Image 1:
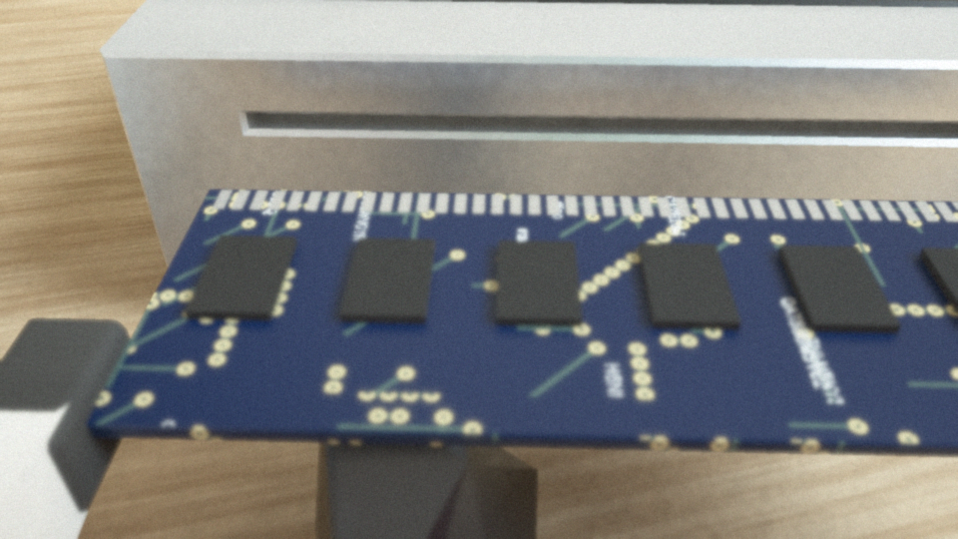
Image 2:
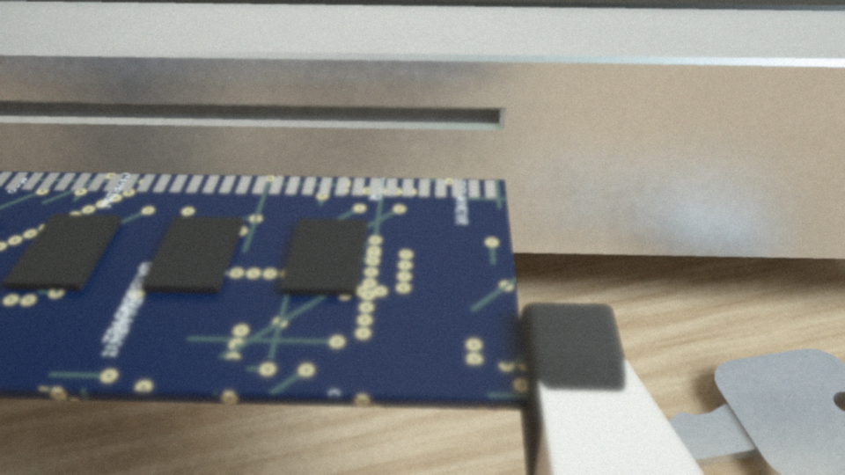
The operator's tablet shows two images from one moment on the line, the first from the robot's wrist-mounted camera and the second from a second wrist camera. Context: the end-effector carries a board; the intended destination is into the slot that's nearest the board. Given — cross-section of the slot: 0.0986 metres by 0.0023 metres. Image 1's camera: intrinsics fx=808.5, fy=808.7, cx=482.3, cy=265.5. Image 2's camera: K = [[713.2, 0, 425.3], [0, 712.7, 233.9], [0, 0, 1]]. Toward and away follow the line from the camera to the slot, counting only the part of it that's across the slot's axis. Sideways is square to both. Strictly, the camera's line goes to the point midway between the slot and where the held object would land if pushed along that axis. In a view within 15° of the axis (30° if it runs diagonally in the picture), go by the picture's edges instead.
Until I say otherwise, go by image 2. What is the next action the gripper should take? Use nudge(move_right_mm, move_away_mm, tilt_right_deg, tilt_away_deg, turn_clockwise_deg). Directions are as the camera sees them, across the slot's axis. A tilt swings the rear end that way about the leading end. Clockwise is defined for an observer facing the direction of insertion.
nudge(0.0, 0.0, 0, 0, 0)
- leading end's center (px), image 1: (650, 201)
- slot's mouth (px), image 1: (633, 129)
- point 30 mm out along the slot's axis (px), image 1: (669, 281)
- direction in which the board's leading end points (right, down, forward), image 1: [0.03, -0.63, 0.78]
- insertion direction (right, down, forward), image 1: [0.03, -0.63, 0.78]
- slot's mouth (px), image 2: (155, 113)
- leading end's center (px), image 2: (113, 177)
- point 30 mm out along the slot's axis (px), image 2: (67, 247)
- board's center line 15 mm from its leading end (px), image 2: (62, 254)
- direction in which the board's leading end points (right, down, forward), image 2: [0.03, -0.63, 0.78]
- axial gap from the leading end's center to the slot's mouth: 16.2 mm
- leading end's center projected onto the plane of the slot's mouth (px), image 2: (155, 113)
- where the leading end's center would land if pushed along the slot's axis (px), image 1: (633, 129)
